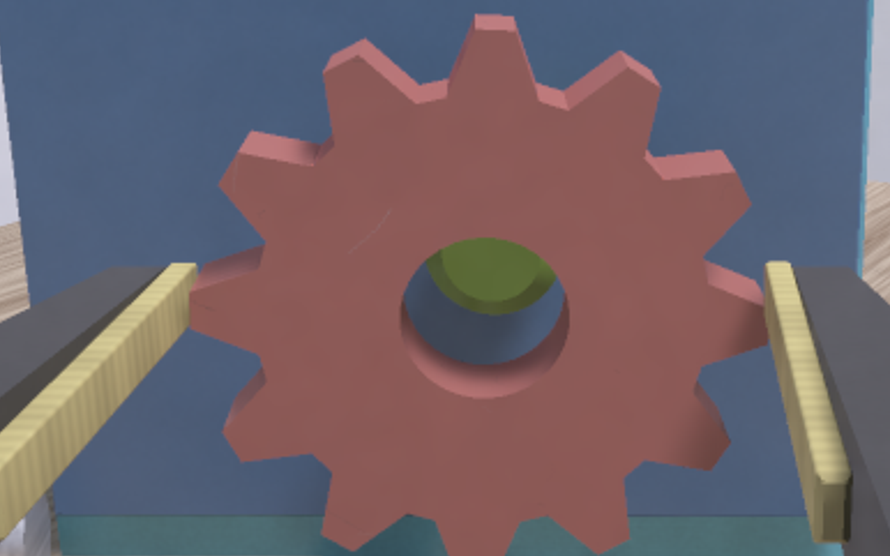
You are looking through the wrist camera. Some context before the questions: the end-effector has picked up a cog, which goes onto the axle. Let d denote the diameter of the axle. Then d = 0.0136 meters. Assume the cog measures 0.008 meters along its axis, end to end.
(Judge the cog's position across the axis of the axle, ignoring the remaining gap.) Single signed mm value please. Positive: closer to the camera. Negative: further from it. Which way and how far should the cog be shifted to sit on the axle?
-1

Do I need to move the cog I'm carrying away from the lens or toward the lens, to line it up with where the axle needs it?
I need to move it away from the lens.

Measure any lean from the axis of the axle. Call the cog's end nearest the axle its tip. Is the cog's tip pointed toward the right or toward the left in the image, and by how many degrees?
Toward the left, 6°

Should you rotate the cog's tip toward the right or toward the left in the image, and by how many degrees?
Toward the right, 6°
